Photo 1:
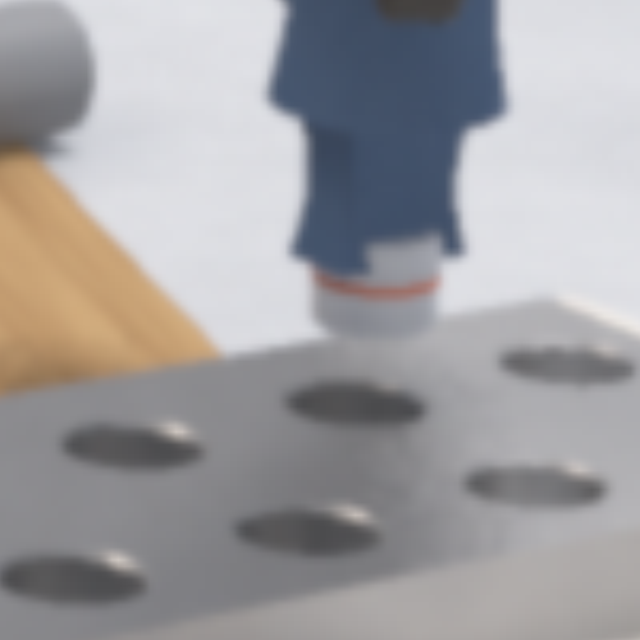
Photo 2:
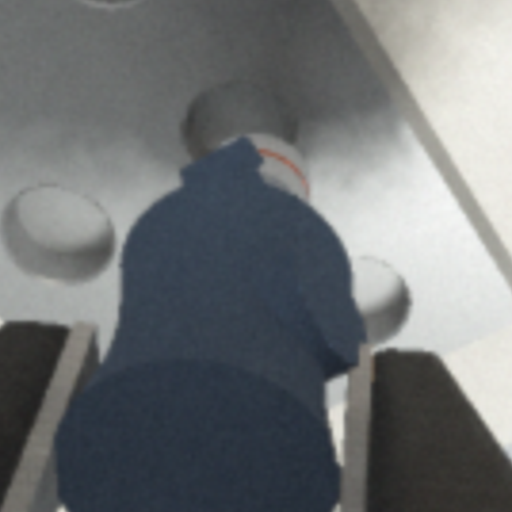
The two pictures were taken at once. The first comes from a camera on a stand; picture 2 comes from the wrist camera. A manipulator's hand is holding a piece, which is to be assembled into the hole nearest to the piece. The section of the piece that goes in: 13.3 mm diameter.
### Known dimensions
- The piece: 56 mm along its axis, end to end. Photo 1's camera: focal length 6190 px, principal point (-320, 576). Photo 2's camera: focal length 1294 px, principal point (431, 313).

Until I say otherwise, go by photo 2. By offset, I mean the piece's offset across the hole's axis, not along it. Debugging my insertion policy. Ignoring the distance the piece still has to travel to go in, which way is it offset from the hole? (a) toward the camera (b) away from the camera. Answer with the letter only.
b

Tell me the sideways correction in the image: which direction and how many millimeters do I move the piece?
Left, 3.3 mm
